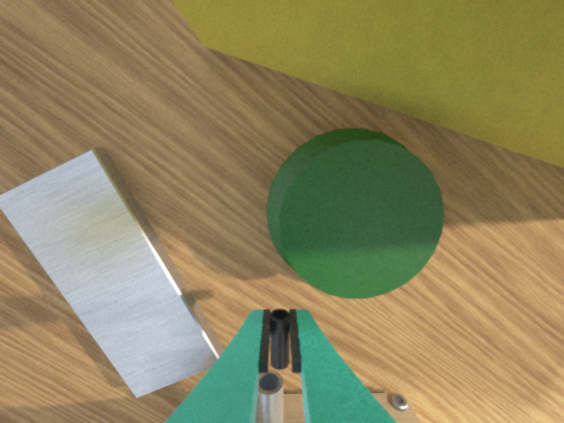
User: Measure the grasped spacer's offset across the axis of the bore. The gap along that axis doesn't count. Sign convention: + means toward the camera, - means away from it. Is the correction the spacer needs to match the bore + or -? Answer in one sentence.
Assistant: The correction is +.
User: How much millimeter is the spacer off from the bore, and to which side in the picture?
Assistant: 3.7 mm to the right
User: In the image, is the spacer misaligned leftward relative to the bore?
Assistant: No
